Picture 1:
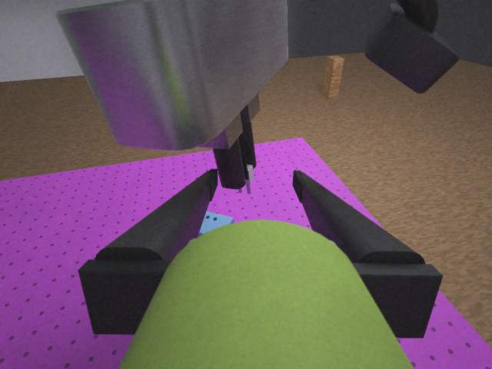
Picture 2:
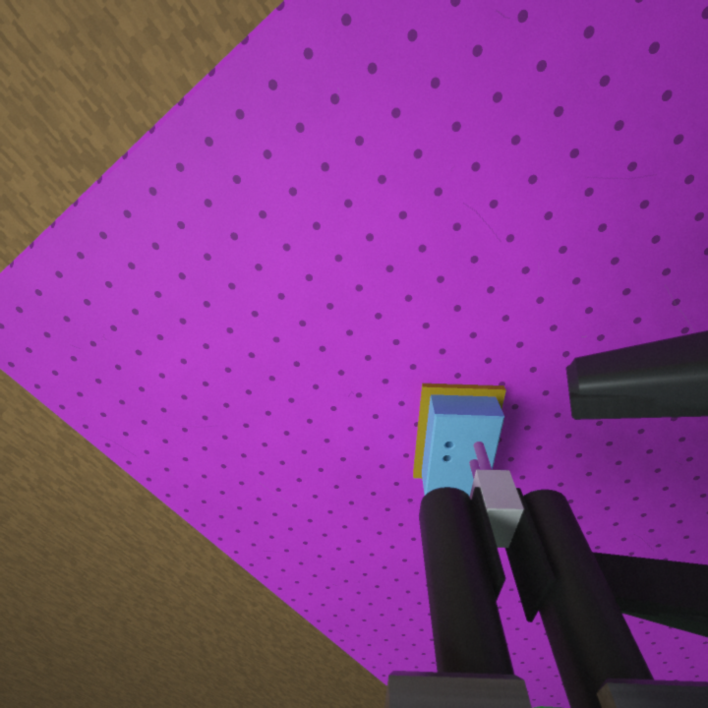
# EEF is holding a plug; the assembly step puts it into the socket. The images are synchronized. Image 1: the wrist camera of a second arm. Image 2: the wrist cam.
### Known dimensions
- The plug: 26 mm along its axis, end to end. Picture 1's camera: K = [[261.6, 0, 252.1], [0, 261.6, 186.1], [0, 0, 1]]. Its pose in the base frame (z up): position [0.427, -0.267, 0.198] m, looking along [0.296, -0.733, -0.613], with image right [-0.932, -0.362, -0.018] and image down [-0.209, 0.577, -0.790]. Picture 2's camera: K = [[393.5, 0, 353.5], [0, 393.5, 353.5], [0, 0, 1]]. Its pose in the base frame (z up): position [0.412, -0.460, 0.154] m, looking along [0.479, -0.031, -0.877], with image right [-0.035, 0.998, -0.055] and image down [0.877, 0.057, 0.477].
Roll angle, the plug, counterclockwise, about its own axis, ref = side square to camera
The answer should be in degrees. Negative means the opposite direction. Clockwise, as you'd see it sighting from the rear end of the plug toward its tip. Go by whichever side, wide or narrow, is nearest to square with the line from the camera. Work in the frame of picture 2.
-21
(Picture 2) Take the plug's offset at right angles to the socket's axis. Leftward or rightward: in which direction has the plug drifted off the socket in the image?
Rightward
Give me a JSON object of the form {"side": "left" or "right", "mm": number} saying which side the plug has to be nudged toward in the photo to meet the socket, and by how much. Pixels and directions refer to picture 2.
{"side": "left", "mm": 9.6}
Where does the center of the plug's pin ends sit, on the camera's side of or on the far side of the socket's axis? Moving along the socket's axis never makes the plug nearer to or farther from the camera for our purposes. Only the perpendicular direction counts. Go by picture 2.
Camera's side
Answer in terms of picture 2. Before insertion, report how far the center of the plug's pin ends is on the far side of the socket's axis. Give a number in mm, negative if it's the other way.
-34.5
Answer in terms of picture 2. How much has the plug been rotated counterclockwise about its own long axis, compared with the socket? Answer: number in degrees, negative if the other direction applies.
0
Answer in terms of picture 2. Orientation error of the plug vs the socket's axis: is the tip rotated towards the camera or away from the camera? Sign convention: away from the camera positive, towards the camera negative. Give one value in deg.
-6
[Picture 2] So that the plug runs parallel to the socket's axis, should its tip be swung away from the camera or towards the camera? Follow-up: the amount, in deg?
Away, 6 degrees
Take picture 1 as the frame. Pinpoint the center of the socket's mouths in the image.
(211, 218)
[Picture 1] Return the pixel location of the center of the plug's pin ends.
(244, 192)
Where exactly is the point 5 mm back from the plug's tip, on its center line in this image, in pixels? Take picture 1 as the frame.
(243, 187)
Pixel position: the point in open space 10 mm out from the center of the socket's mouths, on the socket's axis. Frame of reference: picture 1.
(210, 210)
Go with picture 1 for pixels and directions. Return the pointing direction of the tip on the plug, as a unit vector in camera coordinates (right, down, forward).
[0.11, 0.79, 0.60]
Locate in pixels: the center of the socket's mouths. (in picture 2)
(448, 452)
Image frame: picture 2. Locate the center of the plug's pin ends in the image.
(476, 453)
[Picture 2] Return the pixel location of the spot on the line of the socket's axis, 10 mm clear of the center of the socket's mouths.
(452, 468)
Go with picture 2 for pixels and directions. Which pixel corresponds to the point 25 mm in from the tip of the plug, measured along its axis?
(498, 527)
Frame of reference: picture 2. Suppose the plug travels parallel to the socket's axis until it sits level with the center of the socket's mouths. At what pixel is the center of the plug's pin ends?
(454, 384)
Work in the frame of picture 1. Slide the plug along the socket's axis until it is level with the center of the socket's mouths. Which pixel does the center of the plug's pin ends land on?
(246, 225)
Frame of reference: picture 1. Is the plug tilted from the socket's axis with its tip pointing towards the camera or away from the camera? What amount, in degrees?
Towards, 1 degree
